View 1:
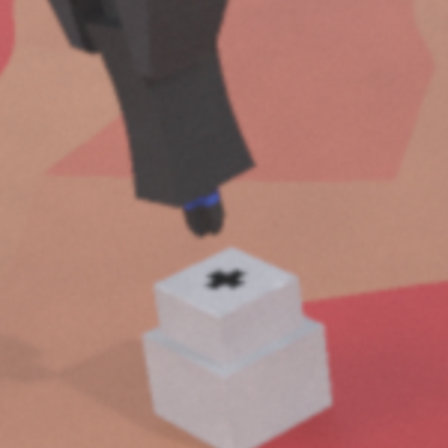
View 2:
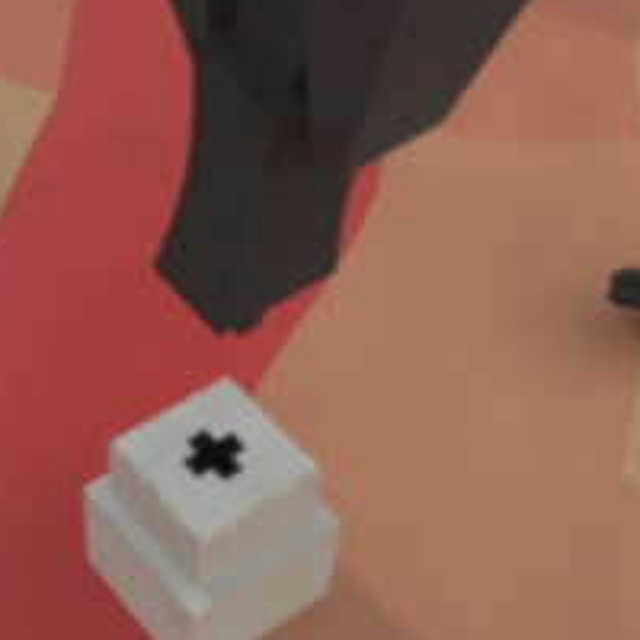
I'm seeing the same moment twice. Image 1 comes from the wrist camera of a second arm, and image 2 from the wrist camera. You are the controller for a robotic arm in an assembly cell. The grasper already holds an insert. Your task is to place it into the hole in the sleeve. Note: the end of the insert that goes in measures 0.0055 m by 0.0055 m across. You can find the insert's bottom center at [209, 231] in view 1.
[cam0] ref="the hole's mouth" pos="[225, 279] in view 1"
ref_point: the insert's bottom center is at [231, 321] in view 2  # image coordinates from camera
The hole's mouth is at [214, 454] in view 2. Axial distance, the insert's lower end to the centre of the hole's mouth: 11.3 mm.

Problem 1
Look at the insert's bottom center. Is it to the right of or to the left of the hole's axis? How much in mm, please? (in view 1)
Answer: 1.4 mm left

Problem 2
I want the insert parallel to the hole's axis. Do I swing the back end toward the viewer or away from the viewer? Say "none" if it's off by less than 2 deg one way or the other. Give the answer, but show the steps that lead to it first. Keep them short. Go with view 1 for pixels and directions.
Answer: If it were straight, the insert would be seen about 64° from end-on
It's seen about 68° from end-on
Its back end leans 68 - 64 = 4° away from the viewer, so its bottom points toward the viewer
Final answer: toward

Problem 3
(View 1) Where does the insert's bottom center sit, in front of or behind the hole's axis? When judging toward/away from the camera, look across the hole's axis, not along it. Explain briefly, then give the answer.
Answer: View 1: bottom at [209, 231], hole at [225, 279]
View 2: bottom at [231, 321], hole at [214, 454]
Let g be the gap along the axis, d the offset away from view 1's camera, and s the offset to the right in view 1
s ≈ -1.4 mm
In view 1 it looks 6.7 mm out along the axis: 0.88 g + 0.47 d = 6.7
In view 2 it looks 12.6 mm out along the axis: 0.61 g - 0.79 d - 0.07 s = 12.6
Solving: g = 11.4 mm, d = -7.0 mm
Final answer: in front
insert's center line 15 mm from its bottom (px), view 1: [182, 130]
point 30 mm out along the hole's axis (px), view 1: [199, 83]
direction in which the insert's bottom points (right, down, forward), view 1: [0.19, 0.85, 0.49]
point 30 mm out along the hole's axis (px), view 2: [229, 224]
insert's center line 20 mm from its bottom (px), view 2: [272, 167]
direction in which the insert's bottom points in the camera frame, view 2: [-0.12, 0.59, 0.80]
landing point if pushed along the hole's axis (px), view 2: [225, 398]
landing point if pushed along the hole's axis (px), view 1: [219, 304]

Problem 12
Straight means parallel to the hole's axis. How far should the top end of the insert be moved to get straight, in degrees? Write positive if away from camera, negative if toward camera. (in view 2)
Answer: +3°

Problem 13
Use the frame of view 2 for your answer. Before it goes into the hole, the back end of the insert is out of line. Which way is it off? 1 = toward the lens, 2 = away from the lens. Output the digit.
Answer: 1
